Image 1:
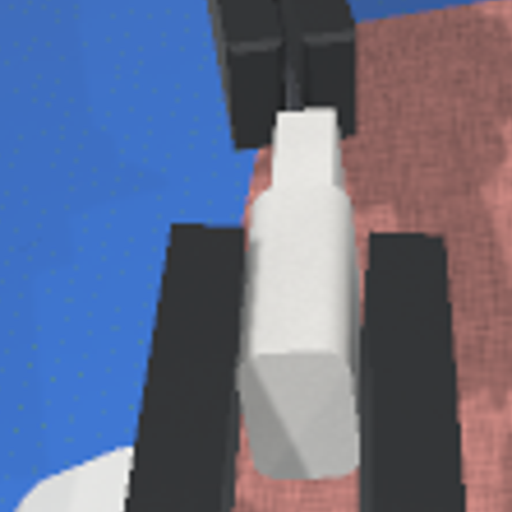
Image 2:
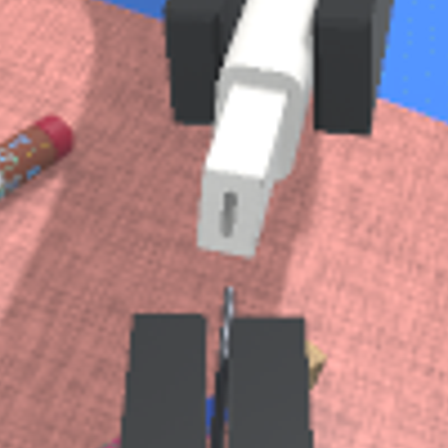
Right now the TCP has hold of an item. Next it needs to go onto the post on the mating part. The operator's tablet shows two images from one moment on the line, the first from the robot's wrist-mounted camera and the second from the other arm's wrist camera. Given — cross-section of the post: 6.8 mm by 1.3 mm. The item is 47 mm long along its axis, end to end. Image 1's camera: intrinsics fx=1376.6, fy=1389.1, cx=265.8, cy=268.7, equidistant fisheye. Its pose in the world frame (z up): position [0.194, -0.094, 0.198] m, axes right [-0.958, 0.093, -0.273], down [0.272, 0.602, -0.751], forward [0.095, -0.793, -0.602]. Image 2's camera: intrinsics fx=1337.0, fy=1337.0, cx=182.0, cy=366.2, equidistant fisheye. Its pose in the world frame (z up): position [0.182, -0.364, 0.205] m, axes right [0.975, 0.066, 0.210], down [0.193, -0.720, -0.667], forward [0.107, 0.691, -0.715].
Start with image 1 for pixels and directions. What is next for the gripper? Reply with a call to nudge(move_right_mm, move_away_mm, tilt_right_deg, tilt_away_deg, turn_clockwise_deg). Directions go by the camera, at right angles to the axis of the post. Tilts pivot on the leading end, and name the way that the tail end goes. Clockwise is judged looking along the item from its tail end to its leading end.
nudge(-1.3, 1.2, 7, -6, 4)
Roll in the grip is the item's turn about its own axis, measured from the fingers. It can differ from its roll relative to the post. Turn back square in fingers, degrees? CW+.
+8°
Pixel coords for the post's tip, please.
(295, 116)
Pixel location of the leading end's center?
(311, 152)
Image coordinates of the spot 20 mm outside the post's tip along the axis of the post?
(307, 186)
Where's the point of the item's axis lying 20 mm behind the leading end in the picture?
(307, 251)
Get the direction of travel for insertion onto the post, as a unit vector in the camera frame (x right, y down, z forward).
[-0.06, -0.52, 0.85]
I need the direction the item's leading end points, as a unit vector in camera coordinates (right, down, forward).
[0.05, -0.63, 0.78]
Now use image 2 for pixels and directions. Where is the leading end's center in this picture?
(228, 214)
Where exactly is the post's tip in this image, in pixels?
(229, 306)
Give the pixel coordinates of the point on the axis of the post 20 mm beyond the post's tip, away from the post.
(241, 185)
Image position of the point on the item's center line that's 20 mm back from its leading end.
(256, 123)
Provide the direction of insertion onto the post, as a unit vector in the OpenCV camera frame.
[-0.09, 0.78, -0.61]
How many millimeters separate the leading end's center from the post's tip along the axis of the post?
13.5 mm
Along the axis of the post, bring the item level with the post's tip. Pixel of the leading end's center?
(220, 298)
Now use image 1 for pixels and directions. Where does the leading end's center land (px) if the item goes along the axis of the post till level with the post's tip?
(302, 106)
